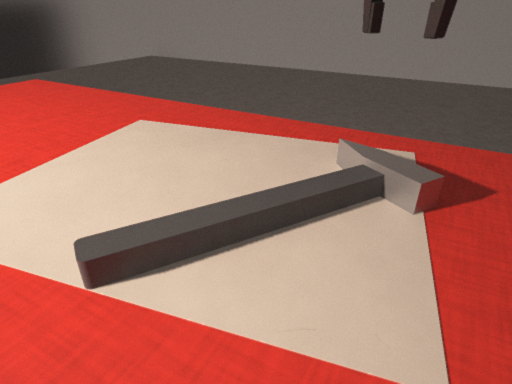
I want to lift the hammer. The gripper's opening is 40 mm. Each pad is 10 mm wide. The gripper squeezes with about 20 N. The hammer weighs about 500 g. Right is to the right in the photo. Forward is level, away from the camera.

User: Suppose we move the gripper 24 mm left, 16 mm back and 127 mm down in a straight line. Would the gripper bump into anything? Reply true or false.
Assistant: true
